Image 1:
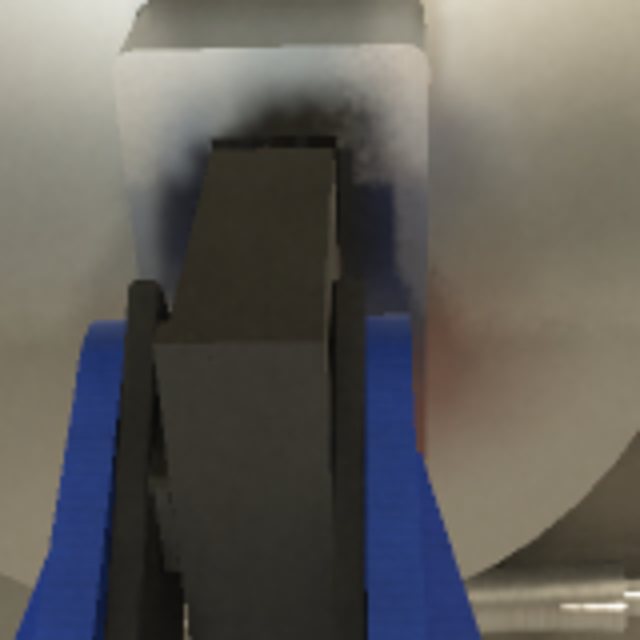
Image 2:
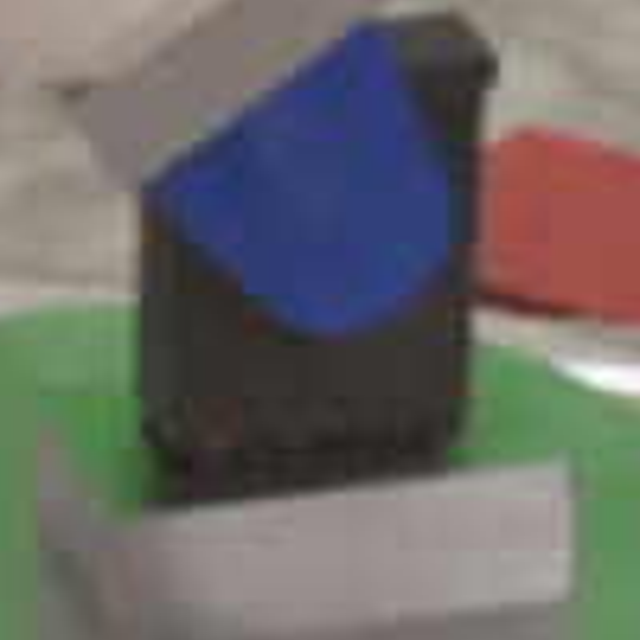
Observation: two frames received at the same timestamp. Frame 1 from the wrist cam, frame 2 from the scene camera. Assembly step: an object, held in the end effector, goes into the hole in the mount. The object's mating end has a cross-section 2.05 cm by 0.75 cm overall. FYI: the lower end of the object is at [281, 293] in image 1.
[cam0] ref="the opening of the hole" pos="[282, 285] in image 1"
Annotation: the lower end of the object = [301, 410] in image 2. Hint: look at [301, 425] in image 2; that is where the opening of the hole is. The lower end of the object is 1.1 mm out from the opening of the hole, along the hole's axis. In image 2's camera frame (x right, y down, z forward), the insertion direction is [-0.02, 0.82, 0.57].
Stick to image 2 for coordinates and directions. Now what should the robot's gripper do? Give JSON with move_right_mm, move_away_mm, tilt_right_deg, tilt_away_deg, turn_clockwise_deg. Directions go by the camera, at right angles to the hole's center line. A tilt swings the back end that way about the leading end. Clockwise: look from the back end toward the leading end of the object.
{"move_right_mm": 0.0, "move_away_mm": 0.0, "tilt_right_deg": 0, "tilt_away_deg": 0, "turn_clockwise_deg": 0}
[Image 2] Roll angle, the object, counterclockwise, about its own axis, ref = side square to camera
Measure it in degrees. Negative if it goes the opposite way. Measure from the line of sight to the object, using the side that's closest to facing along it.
20
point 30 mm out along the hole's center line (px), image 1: [247, 583]
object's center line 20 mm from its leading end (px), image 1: [260, 474]
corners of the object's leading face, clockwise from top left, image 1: [212, 148], [333, 145], [342, 422], [236, 423]
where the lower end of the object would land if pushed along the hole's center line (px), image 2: [301, 425]
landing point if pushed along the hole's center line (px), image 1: [282, 285]
